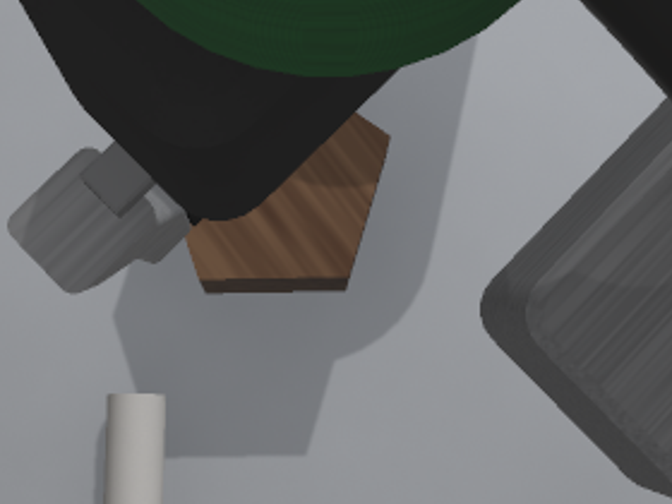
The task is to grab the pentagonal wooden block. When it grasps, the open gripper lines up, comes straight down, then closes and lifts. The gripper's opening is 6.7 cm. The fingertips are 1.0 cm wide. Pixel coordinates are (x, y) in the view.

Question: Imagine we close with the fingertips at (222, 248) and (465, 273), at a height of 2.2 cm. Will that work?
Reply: No.
